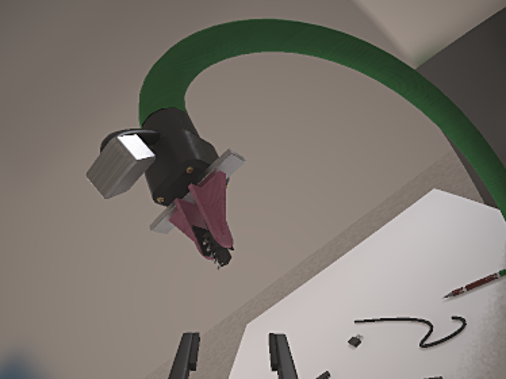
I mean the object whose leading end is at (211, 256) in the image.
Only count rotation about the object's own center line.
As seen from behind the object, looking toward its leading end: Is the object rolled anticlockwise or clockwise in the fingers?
anticlockwise
